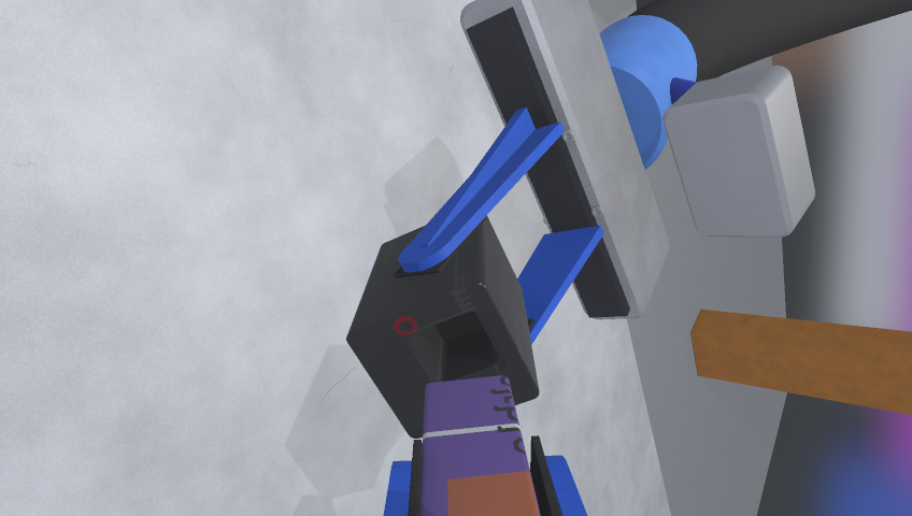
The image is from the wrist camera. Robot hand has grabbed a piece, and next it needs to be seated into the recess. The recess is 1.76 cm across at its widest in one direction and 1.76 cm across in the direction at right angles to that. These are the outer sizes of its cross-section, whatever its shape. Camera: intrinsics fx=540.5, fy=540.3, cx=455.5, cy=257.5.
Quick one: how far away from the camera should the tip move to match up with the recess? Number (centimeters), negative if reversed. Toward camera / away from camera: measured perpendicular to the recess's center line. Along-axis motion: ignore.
+0.45
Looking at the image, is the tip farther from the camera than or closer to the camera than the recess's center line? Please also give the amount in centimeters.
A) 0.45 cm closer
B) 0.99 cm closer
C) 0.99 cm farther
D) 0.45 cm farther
A
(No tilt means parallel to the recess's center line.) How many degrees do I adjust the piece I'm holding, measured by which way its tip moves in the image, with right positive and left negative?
3°
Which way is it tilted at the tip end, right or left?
left
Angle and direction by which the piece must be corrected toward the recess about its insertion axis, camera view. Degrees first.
19° counterclockwise
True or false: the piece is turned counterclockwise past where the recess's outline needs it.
False
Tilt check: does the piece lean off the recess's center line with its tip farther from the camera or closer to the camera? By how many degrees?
farther, 8°
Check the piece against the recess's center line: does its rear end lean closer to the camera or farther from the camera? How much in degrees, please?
closer, 8°
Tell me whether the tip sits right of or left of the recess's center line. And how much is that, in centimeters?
right, 0.35 cm
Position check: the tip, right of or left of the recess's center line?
right
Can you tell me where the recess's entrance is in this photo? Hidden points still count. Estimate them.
(456, 351)
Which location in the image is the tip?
(470, 414)
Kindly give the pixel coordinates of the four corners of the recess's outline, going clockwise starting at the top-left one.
(410, 337), (474, 312), (502, 366), (441, 388)
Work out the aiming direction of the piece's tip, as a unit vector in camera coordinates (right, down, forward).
[-0.03, -0.30, 0.95]
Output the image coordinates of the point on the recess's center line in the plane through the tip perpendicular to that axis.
(453, 430)
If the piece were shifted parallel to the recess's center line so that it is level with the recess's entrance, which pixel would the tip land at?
(471, 337)
